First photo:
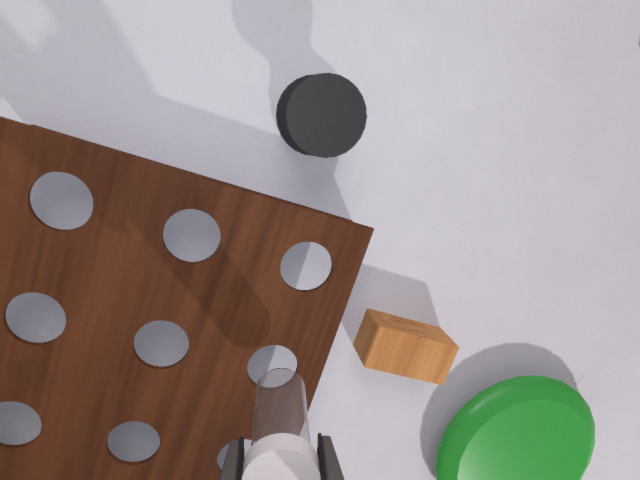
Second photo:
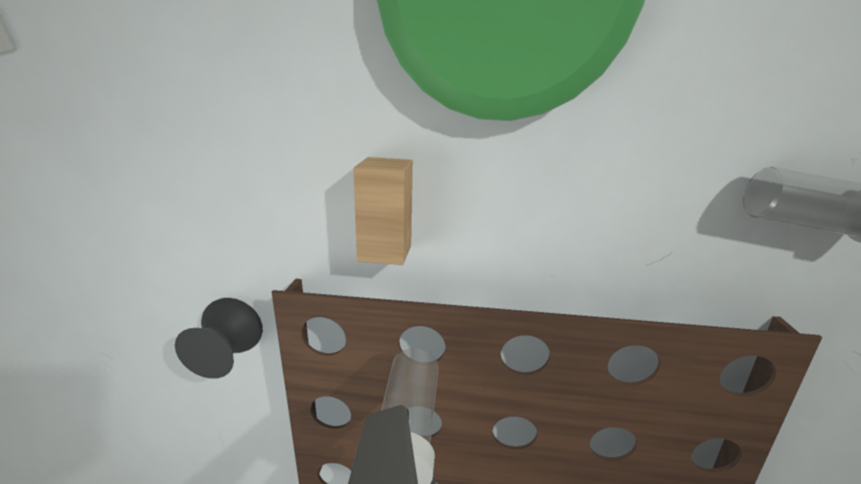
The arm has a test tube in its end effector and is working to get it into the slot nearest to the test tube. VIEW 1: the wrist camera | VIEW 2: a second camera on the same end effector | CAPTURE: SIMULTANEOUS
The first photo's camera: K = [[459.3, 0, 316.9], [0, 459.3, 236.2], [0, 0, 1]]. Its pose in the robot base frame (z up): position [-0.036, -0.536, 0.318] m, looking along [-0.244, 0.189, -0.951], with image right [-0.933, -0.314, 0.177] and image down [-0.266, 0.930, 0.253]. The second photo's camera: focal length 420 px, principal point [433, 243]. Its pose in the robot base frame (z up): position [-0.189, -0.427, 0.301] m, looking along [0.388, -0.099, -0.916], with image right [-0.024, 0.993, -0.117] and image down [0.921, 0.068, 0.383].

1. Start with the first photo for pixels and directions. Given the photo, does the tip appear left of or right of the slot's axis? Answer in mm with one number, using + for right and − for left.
1.7
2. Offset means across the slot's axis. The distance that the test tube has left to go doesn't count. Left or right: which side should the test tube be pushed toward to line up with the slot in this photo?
left
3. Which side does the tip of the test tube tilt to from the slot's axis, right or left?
Right
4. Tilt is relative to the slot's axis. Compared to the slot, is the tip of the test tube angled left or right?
Right.
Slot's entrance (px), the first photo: [272, 367]
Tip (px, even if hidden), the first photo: [280, 388]
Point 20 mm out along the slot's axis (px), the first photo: [277, 397]
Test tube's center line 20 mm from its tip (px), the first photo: [280, 423]
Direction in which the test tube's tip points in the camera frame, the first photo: [-0.08, -0.25, 0.96]
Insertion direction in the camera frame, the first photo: [-0.18, -0.25, 0.95]
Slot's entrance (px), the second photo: [421, 346]
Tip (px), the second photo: [415, 364]
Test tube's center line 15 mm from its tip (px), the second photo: [410, 393]
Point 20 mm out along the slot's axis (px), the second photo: [414, 377]
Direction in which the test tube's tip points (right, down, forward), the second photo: [0.09, -0.47, 0.88]
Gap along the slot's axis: 14.4 mm
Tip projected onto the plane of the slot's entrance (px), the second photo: [421, 342]
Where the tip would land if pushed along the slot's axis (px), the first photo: [276, 367]
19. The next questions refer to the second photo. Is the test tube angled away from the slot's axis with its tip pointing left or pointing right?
Left
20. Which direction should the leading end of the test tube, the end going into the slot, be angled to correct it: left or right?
right
